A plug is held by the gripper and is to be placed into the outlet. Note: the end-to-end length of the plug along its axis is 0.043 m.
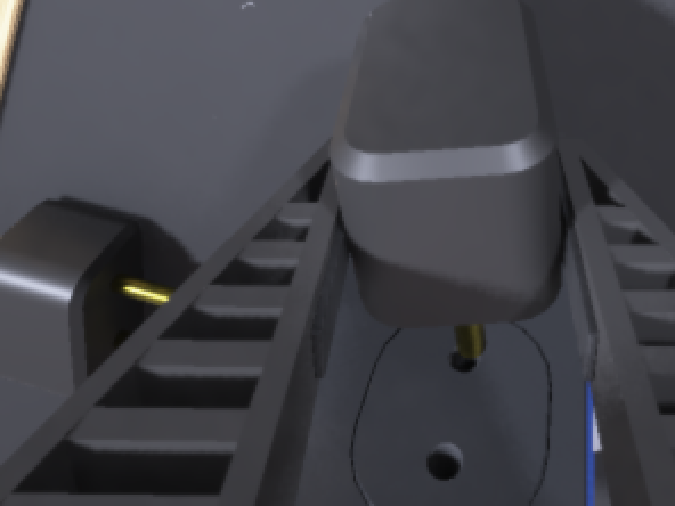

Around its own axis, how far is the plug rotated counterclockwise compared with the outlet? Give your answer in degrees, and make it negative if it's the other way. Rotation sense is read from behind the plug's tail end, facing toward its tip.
+9.6
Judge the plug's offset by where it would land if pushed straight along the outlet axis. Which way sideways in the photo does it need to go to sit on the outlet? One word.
left
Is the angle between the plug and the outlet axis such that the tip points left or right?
Right
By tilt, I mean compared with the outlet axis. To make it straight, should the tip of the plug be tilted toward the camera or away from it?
The tip should be tilted 5.4° toward the camera.
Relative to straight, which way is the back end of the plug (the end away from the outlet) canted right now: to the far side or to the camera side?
Camera side
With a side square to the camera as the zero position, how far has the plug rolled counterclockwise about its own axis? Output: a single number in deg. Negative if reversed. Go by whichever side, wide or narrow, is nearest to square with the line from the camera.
-4.9
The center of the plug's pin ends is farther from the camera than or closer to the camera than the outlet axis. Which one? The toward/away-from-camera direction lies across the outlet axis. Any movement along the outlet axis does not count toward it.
Closer
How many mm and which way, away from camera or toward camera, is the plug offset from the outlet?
2.9 mm toward the camera.
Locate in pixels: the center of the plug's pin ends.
(470, 289)
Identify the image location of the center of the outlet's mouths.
(455, 405)
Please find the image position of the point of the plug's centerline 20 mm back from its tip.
(459, 192)
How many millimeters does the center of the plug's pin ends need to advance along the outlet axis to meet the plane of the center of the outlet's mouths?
29.0 mm
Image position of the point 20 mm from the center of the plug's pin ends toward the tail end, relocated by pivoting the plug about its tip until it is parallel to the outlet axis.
(465, 183)
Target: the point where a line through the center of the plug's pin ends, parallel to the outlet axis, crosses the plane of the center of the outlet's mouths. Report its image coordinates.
(476, 421)
